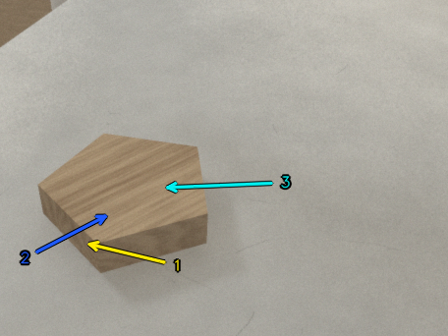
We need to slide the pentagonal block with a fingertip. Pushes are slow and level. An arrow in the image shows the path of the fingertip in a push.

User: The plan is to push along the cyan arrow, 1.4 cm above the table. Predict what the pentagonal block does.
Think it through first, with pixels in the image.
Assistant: The push goes from [271, 183] to [168, 187].
In the image, it goes mostly left.
The center of mass is at [129, 195]. Projected to the push's height, it's at [129, 187].
The push's line passes through the center of mass.
Pushing left, through the center of mass, slides it with almost no turn.
Answer: It slides along with almost no turn.
